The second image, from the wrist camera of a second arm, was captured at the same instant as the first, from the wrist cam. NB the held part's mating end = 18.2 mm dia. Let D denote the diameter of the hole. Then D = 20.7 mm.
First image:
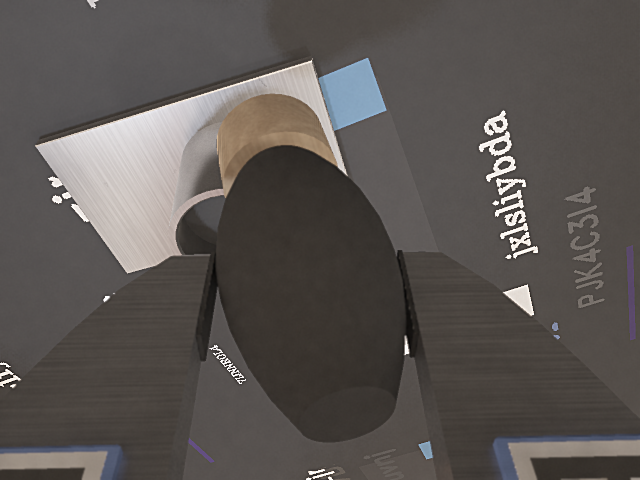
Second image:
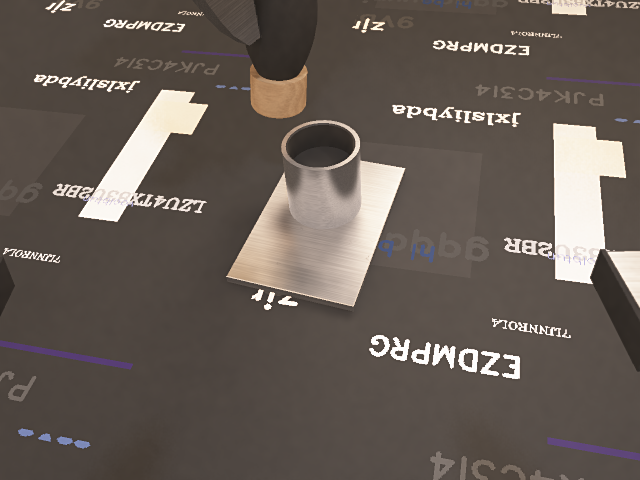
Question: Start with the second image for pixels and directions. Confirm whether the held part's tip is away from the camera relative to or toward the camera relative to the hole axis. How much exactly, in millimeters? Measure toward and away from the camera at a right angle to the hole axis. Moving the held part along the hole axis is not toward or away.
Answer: away, 21.3 mm
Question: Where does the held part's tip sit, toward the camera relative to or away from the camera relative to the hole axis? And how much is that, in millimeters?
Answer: away, 21.3 mm
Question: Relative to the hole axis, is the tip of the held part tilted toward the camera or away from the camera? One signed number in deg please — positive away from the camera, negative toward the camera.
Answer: -4
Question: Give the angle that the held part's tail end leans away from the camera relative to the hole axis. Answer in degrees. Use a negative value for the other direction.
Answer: 4
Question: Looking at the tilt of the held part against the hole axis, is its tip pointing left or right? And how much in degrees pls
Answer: left, 6 deg
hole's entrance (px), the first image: (231, 239)
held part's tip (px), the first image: (269, 139)
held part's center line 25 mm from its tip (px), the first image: (297, 236)
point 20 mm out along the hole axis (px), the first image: (227, 315)
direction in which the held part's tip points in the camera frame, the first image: [-0.22, -0.67, 0.71]
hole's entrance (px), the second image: (320, 144)
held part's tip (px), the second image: (278, 104)
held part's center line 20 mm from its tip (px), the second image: (278, 47)
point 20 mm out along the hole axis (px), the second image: (316, 89)
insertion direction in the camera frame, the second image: [0.06, 0.68, 0.73]
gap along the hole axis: 1.3 mm
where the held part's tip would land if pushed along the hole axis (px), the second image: (278, 107)
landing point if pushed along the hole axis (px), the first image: (269, 135)
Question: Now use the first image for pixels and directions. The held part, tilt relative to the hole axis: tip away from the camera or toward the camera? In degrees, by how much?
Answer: toward, 2 deg
